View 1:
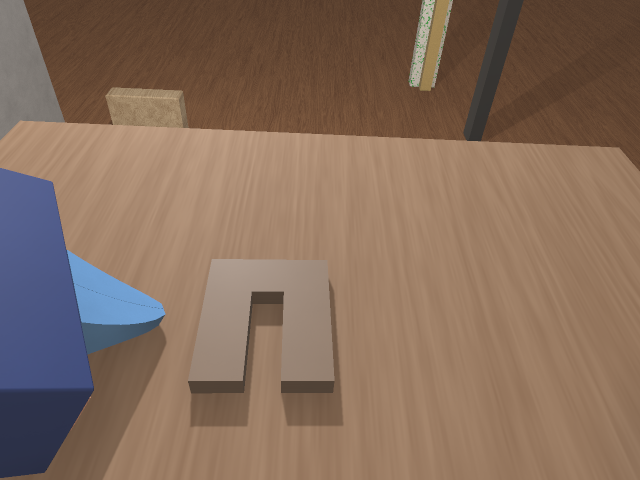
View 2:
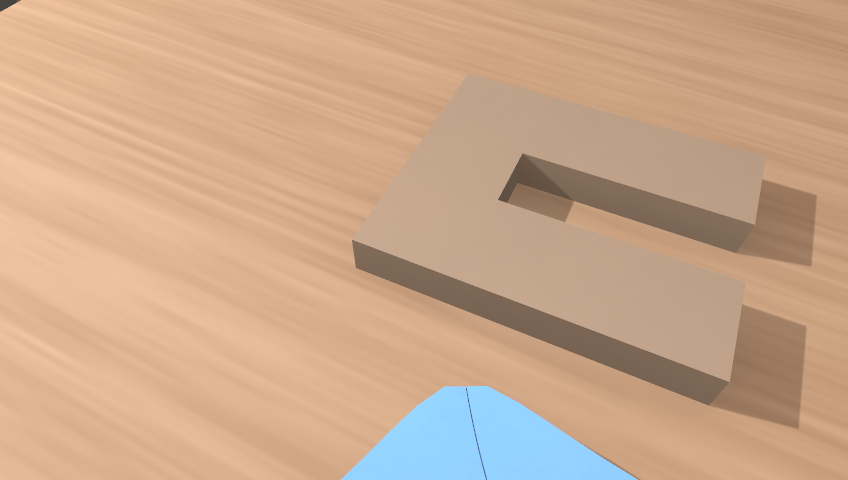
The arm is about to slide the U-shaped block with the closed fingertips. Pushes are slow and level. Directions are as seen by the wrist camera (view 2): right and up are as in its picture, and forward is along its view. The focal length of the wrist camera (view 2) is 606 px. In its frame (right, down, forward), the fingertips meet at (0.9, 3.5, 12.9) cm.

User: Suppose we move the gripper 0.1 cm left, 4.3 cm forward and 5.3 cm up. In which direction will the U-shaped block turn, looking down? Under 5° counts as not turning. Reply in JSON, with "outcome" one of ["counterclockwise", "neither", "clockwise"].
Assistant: {"outcome": "clockwise"}

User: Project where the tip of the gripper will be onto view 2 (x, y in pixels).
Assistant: (450, 174)

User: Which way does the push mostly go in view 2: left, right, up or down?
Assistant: up

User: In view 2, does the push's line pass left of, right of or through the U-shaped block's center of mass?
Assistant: Left of it
